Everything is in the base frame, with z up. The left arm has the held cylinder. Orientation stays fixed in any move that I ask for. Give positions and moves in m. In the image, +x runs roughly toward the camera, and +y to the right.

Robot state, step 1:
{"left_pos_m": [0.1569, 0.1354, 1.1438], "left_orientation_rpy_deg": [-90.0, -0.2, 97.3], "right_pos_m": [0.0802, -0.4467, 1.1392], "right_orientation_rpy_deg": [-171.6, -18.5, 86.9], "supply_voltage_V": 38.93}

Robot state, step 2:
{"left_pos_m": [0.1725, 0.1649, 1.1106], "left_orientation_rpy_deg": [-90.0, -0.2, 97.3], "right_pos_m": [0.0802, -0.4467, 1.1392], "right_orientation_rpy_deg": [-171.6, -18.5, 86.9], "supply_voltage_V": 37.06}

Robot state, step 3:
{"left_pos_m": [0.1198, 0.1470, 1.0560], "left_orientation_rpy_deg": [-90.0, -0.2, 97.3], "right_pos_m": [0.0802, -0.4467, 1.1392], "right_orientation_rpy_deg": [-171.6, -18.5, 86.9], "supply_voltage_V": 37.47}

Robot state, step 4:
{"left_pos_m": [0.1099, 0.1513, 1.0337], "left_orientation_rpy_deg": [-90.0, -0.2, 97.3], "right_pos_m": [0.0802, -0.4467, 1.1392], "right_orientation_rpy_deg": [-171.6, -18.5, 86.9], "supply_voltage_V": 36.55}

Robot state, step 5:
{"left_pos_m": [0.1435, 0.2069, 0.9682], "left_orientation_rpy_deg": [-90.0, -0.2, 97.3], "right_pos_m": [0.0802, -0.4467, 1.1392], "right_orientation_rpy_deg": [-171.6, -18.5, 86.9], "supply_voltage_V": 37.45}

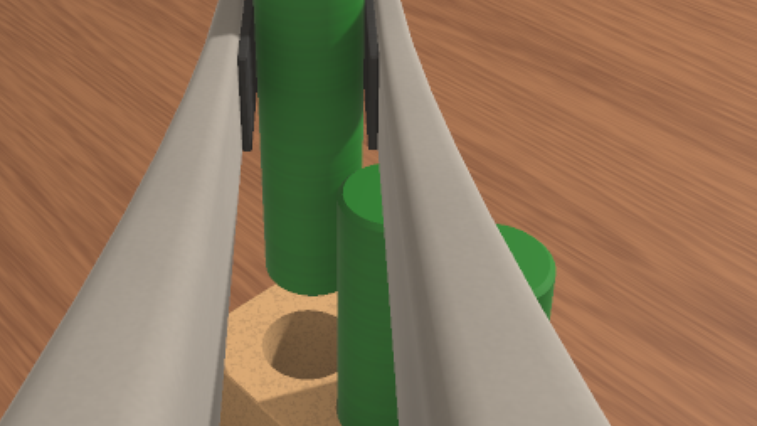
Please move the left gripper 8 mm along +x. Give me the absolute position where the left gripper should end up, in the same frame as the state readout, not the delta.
[0.1515, 0.2069, 0.9682]

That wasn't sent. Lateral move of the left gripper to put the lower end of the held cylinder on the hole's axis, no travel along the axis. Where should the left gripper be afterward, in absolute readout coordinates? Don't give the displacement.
[0.1414, 0.2052, 0.9682]
